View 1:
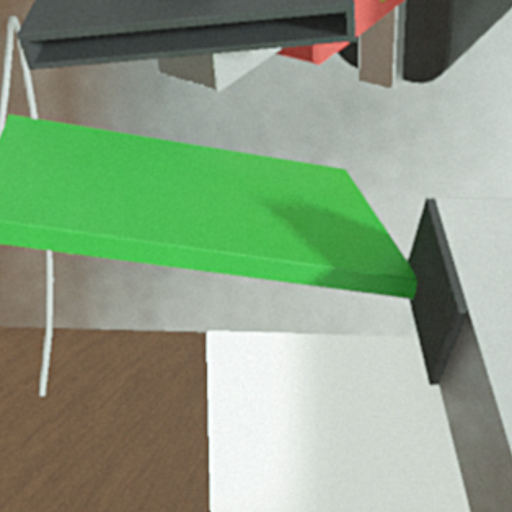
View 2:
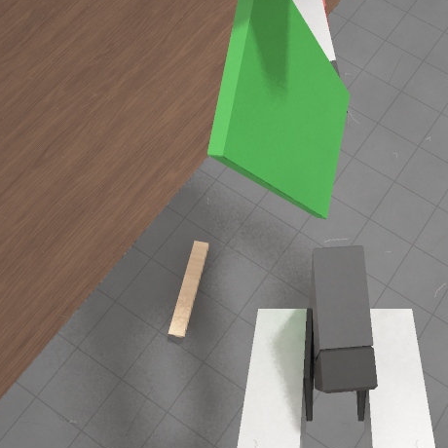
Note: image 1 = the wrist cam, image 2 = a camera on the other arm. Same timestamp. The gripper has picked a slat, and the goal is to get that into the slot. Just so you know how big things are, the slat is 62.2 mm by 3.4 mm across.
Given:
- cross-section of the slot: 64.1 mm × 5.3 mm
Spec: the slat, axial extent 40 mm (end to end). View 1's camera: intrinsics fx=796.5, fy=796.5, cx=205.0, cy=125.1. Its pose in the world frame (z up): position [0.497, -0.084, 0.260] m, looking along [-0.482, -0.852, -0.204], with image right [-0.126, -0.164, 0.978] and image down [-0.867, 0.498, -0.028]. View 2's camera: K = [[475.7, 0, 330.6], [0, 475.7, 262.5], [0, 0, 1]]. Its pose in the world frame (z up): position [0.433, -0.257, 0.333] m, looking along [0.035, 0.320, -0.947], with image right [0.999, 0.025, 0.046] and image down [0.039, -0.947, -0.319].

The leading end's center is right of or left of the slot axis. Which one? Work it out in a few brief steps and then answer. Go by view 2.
Leading end at (281, 195), slot at (328, 285)
Gap along the axis ≈ 23.8 mm
Pushed straight in, it lands at (287, 288)
Its miss has a component of 41.3 px left
Scale that way ≈ 4.21 px/mm
Offset = 41.3 / 4.21 = 9.8 mm
=> Left
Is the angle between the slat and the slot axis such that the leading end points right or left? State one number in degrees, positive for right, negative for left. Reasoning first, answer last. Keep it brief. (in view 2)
Leading end at (281, 195)
30 mm back along its center line: (303, 78)
If it were straight, that would be at (275, 89)
The difference has a component of 29.6 px right
At about 3.88 px/mm, that's 29.6 / 3.88 = 7.6 mm
Its back end leans asin(7.6 / 30) = 15° that way, so its leading end points left
=> -15
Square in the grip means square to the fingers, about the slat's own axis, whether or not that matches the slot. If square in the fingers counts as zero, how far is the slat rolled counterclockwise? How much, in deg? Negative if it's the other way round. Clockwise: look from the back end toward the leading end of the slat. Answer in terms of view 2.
-12
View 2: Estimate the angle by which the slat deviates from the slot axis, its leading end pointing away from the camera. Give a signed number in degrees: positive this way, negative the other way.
12
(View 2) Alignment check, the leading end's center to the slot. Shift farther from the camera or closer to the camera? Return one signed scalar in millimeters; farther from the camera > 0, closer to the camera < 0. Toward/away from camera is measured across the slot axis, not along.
0.5
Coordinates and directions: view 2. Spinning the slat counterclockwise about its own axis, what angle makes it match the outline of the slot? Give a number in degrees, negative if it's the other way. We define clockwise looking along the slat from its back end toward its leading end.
20
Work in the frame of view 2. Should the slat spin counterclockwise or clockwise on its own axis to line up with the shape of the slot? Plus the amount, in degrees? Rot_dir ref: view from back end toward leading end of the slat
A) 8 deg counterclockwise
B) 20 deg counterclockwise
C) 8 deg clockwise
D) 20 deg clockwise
B
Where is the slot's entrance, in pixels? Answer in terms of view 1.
(183, 38)
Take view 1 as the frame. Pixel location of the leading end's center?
(181, 150)
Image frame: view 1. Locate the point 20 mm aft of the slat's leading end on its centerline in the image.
(189, 197)
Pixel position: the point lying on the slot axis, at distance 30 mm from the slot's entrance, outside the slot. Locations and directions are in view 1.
(166, 127)
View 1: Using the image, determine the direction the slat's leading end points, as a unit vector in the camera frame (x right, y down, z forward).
[-0.10, -0.34, 0.94]
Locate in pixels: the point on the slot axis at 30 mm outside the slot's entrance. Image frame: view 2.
(318, 170)
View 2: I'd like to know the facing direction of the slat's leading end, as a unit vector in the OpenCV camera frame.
[-0.18, 0.98, -0.05]
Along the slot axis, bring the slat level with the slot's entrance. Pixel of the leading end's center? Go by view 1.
(192, 80)
